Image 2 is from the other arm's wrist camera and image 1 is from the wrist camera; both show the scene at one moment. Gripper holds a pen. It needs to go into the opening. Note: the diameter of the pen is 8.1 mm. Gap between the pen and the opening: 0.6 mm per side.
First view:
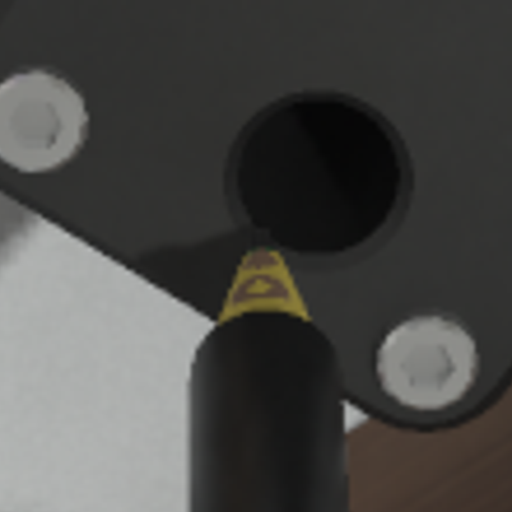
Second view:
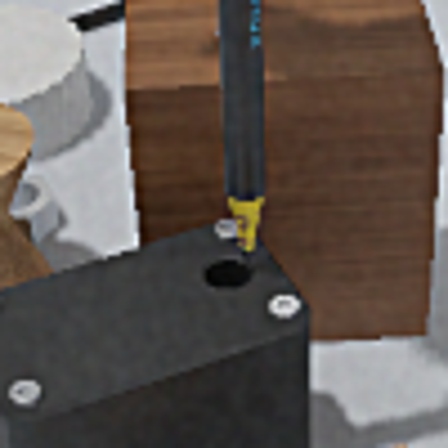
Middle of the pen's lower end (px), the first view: (262, 233)
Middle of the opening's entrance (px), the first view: (318, 182)
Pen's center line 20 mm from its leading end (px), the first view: (265, 393)
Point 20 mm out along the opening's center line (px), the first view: (314, 316)
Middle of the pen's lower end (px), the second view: (247, 265)
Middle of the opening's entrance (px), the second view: (227, 272)
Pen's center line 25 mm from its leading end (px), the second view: (244, 161)
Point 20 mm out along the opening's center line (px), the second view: (223, 194)
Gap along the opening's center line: 1.2 mm
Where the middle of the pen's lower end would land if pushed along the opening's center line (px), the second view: (248, 270)
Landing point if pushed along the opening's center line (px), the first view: (262, 226)

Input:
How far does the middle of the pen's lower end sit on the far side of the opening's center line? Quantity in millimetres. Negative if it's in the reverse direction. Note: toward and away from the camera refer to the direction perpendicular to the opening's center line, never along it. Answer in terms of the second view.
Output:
+0.3

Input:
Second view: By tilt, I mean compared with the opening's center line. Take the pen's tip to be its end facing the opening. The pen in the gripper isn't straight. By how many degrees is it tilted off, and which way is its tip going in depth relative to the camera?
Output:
4°, tip toward the camera
